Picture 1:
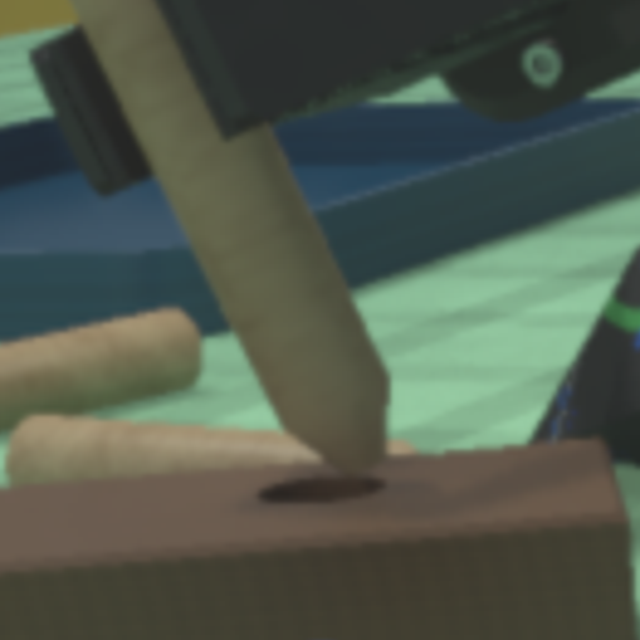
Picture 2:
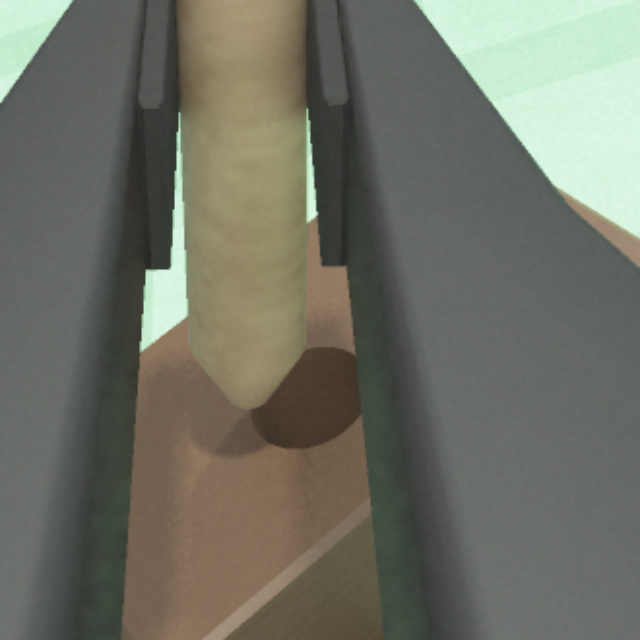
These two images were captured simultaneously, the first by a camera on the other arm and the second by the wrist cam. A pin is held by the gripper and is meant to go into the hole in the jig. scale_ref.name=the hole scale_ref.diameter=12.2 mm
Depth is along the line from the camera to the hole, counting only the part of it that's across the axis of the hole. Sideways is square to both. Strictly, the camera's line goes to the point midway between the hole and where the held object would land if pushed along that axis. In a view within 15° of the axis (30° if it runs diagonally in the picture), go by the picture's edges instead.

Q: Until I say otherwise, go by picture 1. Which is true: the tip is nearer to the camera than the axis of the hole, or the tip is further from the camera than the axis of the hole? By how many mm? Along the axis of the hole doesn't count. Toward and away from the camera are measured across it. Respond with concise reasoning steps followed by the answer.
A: Picture 1: tip at (367, 467), hole at (321, 489)
Picture 2: tip at (248, 394), hole at (310, 396)
Let g be the gap along the axis, d the offset away from picture 1's camera, and s the offset to the right in picture 1
s ≈ 4.4 mm
In picture 1 it looks 1.7 mm out along the axis: 0.98 g + 0.2 d = 1.7
In picture 2 it looks 2.9 mm out along the axis: 0.69 g - 0.7 d - 0.2 s = 2.9
Solving: g = 2.4 mm, d = -3.1 mm
Answer: 3.1 mm nearer

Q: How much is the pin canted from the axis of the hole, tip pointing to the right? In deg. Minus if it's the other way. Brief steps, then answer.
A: Tip at (367, 467)
30 mm back along its center line: (221, 167)
If it were straight, that would be at (338, 137)
The difference has a component of 119.8 px to the left
At about 11.2 px/mm, that's 119.8 / 11.2 = 10.7 mm
Its tail end leans asin(10.7 / 30) = 21° that way, so its tip points to the right
Answer: 21

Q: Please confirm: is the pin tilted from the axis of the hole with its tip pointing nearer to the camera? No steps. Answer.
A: Yes
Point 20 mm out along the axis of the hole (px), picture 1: (301, 274)
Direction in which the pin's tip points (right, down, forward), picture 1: [0.43, 0.88, 0.21]
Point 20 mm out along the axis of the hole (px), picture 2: (236, 256)
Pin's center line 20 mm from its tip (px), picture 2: (245, 222)
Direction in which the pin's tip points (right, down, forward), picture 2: [0.01, 0.87, 0.49]
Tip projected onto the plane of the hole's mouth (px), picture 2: (256, 409)
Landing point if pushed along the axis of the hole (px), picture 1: (370, 492)
